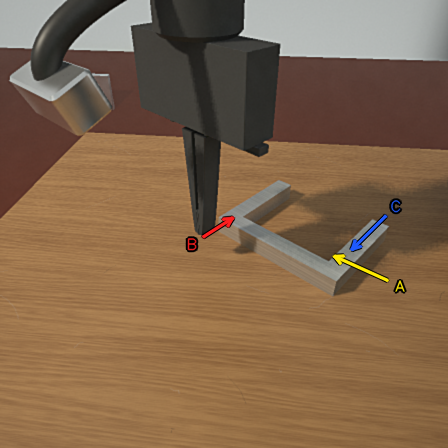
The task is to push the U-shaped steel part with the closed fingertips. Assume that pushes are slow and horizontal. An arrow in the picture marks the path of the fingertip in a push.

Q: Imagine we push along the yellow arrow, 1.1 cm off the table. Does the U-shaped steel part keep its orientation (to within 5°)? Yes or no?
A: Yes
